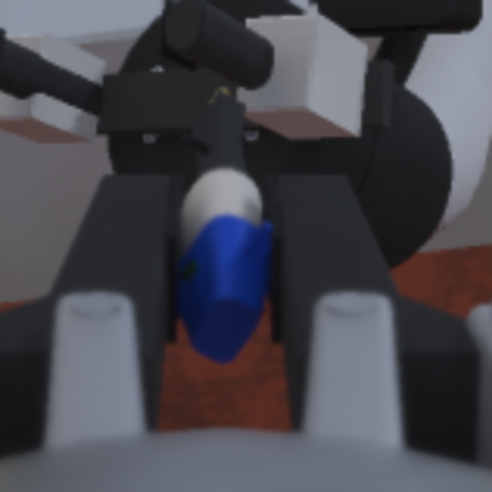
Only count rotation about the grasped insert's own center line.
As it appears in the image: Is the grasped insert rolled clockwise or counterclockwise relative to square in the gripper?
clockwise
